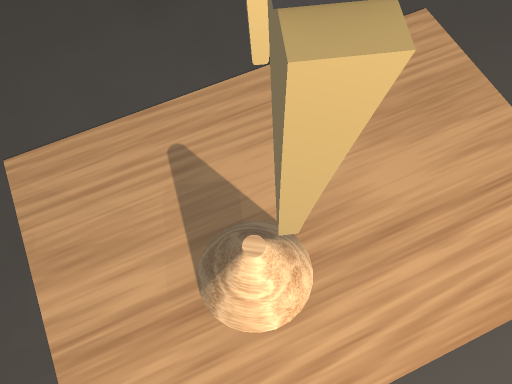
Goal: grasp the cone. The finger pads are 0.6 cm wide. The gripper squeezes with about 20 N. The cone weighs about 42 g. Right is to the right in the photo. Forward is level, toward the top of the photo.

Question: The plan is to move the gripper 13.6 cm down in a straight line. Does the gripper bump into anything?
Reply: Yes.
